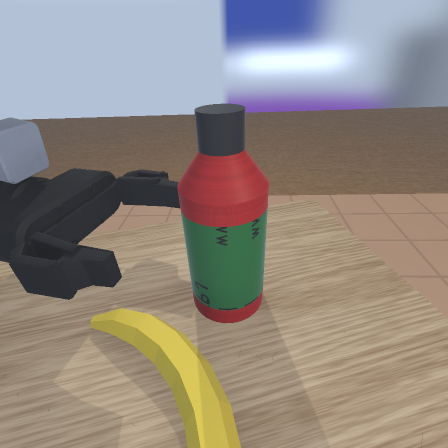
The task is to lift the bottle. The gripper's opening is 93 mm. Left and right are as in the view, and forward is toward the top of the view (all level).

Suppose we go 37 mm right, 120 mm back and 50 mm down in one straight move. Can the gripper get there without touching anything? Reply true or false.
false
